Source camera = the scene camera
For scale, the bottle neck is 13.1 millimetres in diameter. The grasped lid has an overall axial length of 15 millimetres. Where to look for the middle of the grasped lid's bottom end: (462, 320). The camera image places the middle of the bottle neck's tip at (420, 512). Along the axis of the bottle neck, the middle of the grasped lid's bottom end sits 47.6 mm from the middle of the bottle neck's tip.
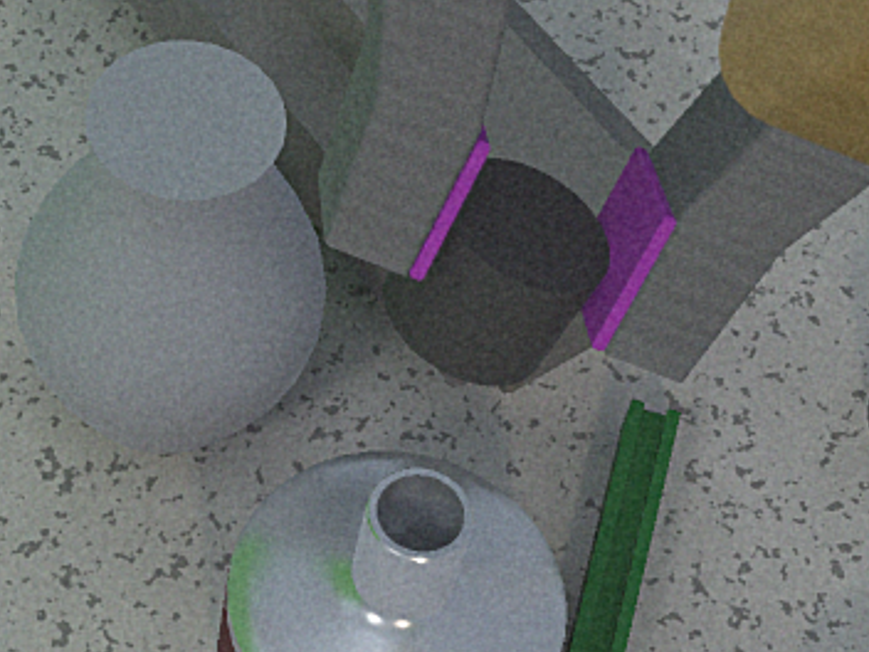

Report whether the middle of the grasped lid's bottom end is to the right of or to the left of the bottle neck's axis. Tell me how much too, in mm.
1.3 mm left

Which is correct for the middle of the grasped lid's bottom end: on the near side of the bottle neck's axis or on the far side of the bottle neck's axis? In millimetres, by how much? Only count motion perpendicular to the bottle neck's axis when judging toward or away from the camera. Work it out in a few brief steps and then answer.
Lower end at (462, 320), bottle neck at (420, 512)
Gap along the axis ≈ 47.6 mm
Pushed straight on, it lands at (402, 537)
Its miss has a component of 28.9 px to the near side
Scale that way ≈ 7.17 px/mm
Offset = 28.9 / 7.17 = 4.0 mm
So: 4.0 mm to the near side

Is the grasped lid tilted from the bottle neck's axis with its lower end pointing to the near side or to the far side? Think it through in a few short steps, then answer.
Lower end at (462, 320)
10 mm back along its center line: (506, 255)
If it were straight, that would be at (477, 265)
The difference has a component of 20.8 px to the far side
At about 8.04 px/mm, that's 20.8 / 8.04 = 2.6 mm
Its upper end leans asin(2.6 / 10) = 15° that way, so its lower end points to the near side
So: Near side

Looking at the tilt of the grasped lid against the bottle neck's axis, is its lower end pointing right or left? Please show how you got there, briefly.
Lower end at (462, 320)
10 mm back along its center line: (506, 255)
If it were straight, that would be at (477, 265)
The difference has a component of 25.7 px right
At about 10.0 px/mm, that's 25.7 / 10.0 = 2.6 mm
Its upper end leans asin(2.6 / 10) = 15° that way, so its lower end points left
So: Left
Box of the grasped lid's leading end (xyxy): [381, 254, 541, 388]
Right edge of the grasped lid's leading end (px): (540, 358)
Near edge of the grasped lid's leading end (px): (452, 378)
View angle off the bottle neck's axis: 30°
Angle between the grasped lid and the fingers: 18°
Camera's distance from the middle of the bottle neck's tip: 31.0 cm
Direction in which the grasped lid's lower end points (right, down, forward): [-0.33, 0.62, 0.71]
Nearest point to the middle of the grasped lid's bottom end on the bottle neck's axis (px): (482, 292)
